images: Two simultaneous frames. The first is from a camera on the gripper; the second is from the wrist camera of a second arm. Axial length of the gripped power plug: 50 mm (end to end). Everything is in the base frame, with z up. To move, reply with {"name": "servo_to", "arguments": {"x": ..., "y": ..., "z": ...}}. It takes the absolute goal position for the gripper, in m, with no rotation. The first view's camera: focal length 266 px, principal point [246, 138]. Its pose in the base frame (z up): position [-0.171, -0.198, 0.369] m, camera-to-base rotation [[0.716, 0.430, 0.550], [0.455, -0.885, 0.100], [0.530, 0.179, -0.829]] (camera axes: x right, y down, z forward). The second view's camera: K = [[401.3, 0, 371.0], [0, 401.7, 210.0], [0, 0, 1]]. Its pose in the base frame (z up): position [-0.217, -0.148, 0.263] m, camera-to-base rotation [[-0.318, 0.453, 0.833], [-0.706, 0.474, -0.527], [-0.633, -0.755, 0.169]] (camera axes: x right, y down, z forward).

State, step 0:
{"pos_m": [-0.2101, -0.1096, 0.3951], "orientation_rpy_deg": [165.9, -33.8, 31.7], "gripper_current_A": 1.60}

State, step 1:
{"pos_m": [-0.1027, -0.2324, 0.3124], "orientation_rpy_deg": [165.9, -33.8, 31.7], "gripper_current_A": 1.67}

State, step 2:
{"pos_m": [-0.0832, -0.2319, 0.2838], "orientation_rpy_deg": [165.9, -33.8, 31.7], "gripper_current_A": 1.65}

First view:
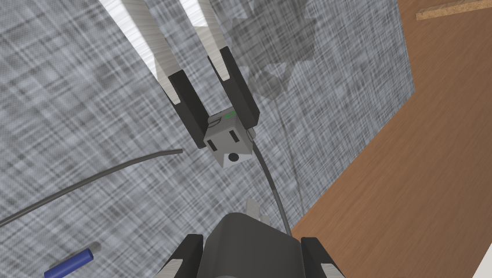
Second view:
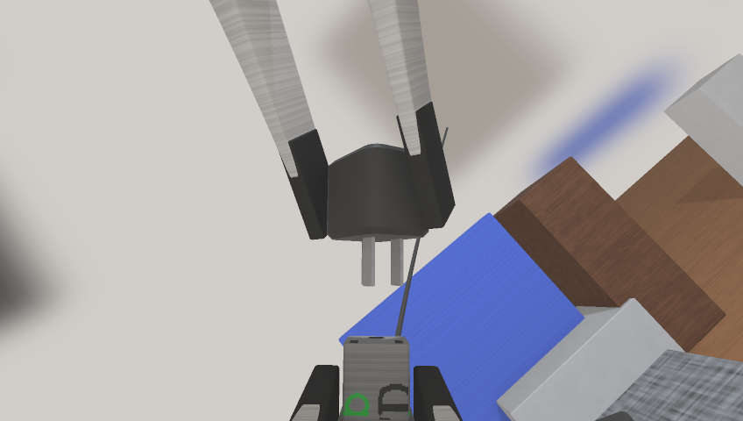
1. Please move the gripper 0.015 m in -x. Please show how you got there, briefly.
Now at [-0.0832, -0.2319, 0.2838]
Move by [-0.0150, 0.0000, 0.0000]
x: -0.0832 - 0.0150 = -0.0982
y: -0.2319 + 0.0000 = -0.2319
z: 0.2838 + 0.0000 = 0.2838
Answer: {"name": "servo_to", "arguments": {"x": -0.0982, "y": -0.2319, "z": 0.2838}}
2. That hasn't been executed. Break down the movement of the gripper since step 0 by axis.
[0.1269, -0.1223, -0.1113]
